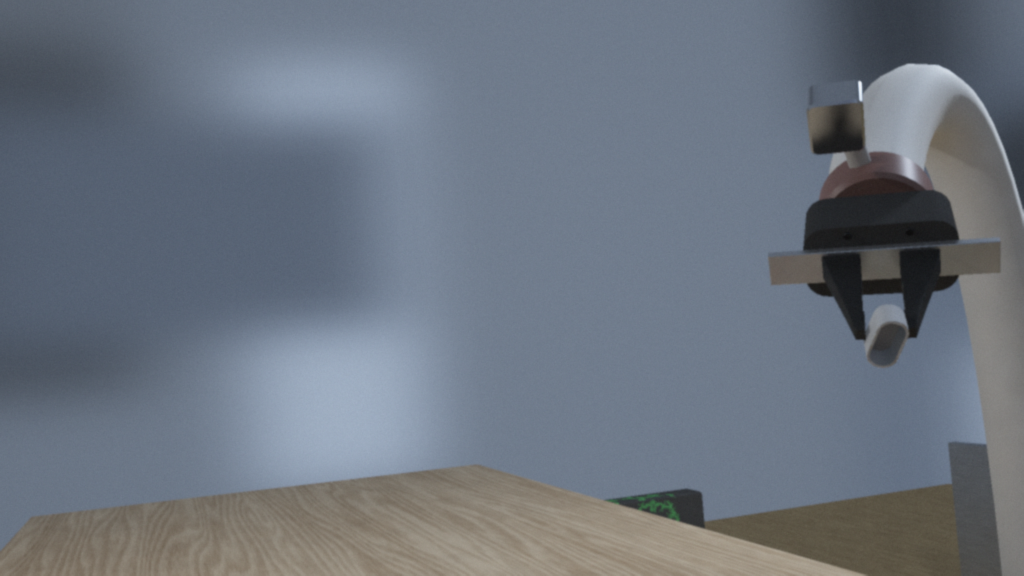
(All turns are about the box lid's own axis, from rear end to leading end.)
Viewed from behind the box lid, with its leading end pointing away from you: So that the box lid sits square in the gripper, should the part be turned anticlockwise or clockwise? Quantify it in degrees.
clockwise, 22 degrees

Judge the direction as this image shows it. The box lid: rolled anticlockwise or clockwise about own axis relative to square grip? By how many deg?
clockwise, 22 degrees

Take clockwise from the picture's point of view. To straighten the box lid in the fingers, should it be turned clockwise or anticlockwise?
anticlockwise

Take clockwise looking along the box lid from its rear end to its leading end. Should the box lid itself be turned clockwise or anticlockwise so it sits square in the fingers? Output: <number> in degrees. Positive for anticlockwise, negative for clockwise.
-22
